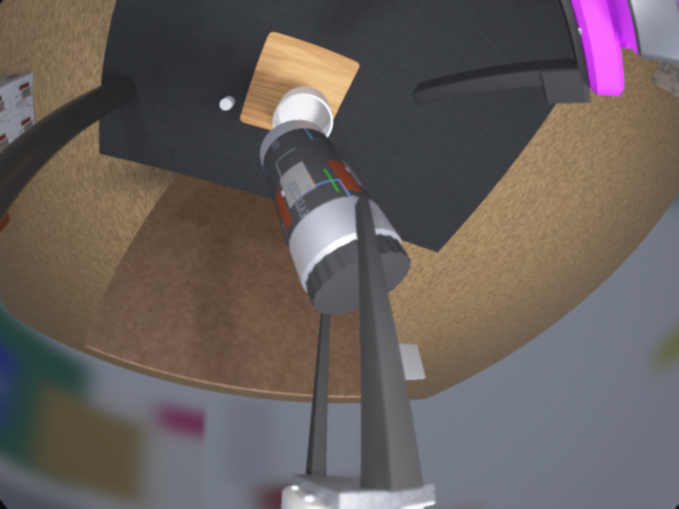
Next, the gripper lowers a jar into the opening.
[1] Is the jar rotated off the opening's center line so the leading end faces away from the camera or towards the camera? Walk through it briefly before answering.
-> Leading end at (293, 149)
50 mm back along its center line: (309, 179)
If it were straight, that would be at (289, 174)
The difference has a component of 4.8 px away from the camera
At about 1.12 px/mm, that's 4.8 / 1.12 = 4.3 mm
Its rear end leans asin(4.3 / 50) = 5° that way, so its leading end points towards the camera
=> towards
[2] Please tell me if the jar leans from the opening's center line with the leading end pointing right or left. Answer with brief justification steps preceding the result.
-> Leading end at (293, 149)
50 mm back along its center line: (309, 179)
If it were straight, that would be at (289, 174)
The difference has a component of 19.9 px right
At about 1.29 px/mm, that's 19.9 / 1.29 = 15.4 mm
Its rear end leans asin(15.4 / 50) = 18° that way, so its leading end points left
=> left
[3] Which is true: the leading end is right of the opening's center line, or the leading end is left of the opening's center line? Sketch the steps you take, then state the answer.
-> Leading end at (293, 149), opening at (302, 122)
Gap along the axis ≈ 90.6 mm
Pushed straight in, it lands at (298, 121)
Its miss has a component of 4.5 px left
Scale that way ≈ 0.81 px/mm
Offset = 4.5 / 0.81 = 5.6 mm
=> left
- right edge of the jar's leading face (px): (323, 148)
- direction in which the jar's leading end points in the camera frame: [-0.37, -0.75, 0.54]
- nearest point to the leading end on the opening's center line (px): (299, 150)
